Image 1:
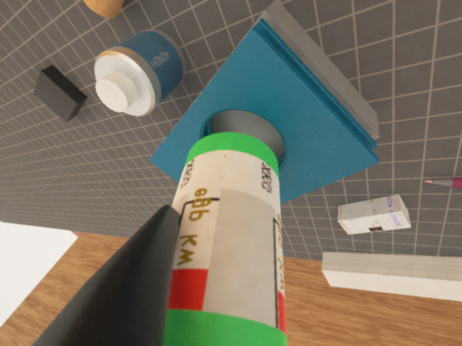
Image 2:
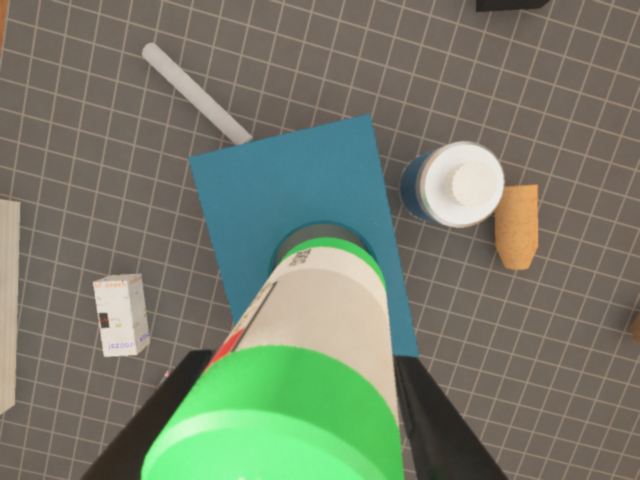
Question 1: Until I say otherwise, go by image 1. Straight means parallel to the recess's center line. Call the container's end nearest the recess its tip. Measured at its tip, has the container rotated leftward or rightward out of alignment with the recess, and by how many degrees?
Leftward, 14°
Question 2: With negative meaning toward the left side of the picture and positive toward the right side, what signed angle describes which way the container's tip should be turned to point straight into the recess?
+14°
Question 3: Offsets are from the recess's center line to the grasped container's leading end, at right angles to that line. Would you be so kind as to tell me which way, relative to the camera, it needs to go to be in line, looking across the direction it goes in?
Away from the camera
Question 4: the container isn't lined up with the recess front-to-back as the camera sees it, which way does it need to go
back, away from the camera
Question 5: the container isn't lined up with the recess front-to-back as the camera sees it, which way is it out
forward, toward the camera
